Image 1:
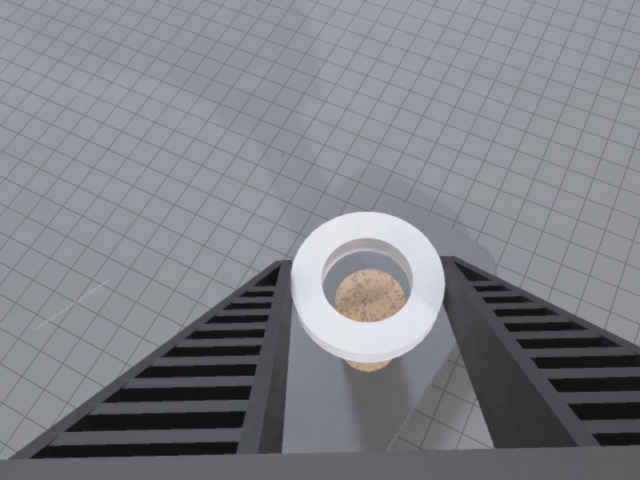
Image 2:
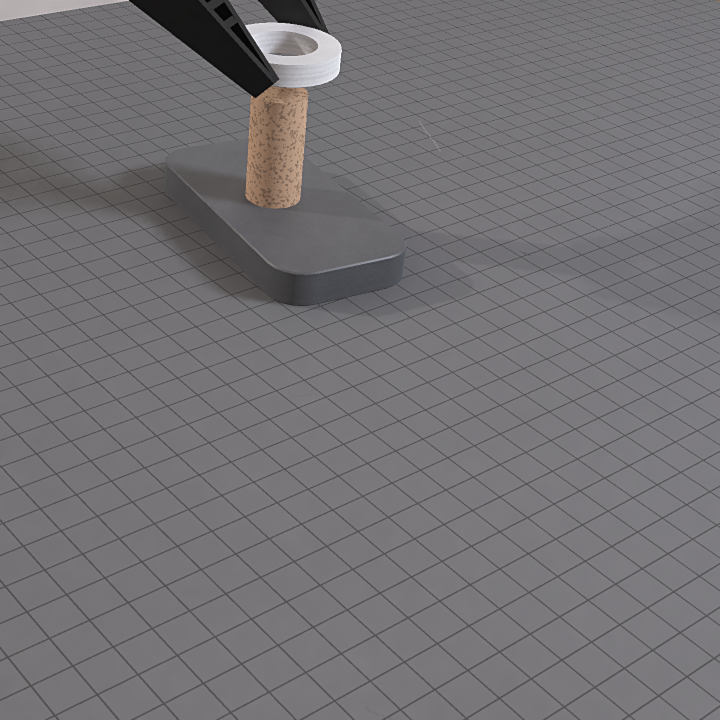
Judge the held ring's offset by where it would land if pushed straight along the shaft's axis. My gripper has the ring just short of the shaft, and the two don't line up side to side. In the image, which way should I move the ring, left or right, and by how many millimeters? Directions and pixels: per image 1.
Right, 1.1 mm
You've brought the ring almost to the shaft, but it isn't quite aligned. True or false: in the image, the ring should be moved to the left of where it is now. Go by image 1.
False
